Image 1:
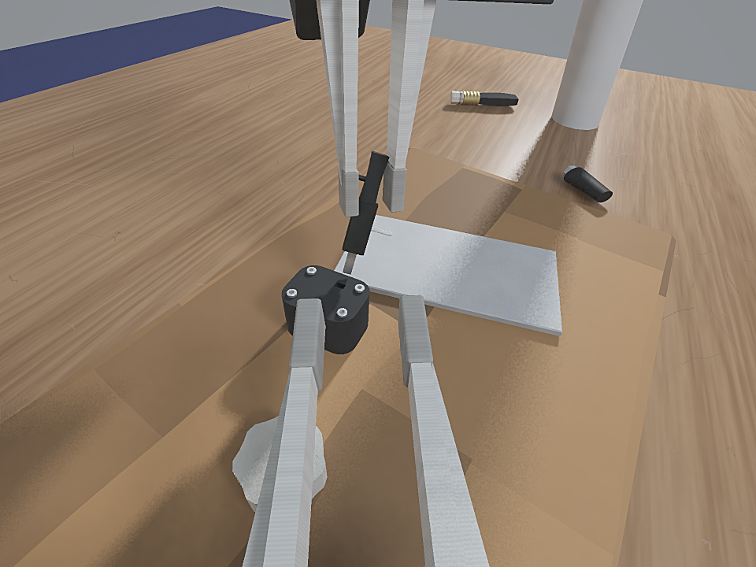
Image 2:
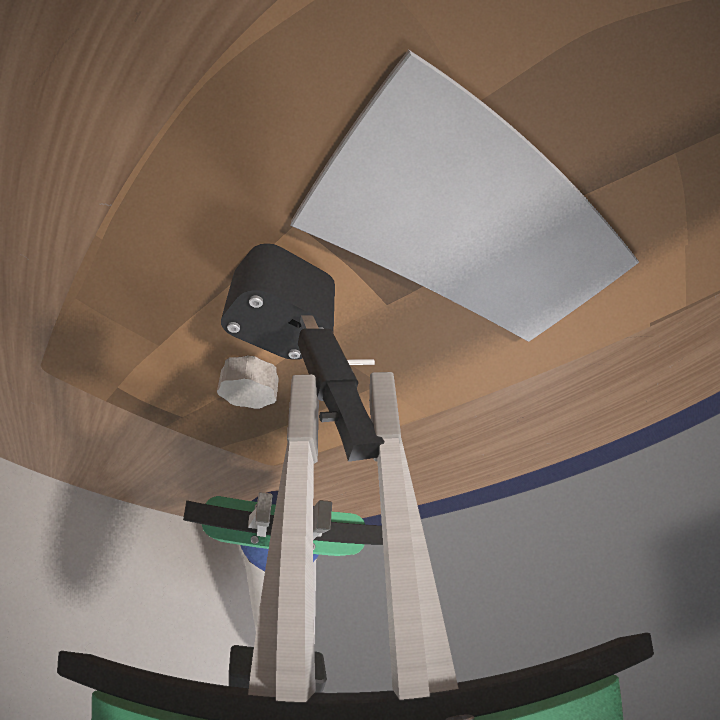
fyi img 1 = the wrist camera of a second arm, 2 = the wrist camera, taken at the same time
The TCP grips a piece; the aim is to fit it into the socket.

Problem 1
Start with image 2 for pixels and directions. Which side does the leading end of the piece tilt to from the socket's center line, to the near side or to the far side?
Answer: far side
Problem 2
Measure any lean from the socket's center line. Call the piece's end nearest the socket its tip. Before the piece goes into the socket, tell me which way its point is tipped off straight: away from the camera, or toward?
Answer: Away
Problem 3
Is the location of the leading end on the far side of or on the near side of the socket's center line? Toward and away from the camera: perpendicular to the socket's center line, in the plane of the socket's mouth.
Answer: near side
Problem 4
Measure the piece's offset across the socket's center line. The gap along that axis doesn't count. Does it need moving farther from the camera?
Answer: Yes.
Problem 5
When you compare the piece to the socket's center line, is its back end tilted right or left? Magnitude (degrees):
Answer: right, 16°
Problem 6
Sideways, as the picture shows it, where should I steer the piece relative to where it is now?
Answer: Further left
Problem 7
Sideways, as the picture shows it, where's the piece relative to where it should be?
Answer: Too far right
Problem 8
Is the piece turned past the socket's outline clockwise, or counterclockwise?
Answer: counterclockwise
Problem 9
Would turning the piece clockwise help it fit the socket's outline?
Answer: Yes.
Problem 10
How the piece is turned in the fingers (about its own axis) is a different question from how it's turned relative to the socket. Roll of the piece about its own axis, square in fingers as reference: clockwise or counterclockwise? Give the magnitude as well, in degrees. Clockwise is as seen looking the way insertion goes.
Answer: Can't tell exactly from this view: somewhere between 42° clockwise and 11° clockwise. A closer look or another angle would help.
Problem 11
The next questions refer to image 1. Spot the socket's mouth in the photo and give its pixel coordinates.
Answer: (340, 285)
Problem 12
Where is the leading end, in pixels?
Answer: (346, 272)
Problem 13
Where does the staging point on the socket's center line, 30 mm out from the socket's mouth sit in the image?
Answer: (338, 232)
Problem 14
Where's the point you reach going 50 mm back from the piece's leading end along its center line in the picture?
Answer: (377, 164)
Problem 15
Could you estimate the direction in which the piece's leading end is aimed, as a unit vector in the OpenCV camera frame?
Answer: [-0.28, 0.87, 0.39]
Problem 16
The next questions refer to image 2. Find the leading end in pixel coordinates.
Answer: (306, 318)
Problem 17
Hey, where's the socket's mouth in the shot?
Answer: (295, 323)
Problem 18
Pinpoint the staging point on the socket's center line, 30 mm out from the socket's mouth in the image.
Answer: (287, 404)
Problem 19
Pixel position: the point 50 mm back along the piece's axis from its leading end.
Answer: (359, 437)
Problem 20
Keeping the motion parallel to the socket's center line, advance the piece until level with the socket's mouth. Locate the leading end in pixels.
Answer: (306, 313)
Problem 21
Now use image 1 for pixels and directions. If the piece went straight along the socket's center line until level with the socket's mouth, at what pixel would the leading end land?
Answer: (346, 276)
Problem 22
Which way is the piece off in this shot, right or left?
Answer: It's off to the right.
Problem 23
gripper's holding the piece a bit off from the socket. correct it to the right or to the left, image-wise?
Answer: to the left
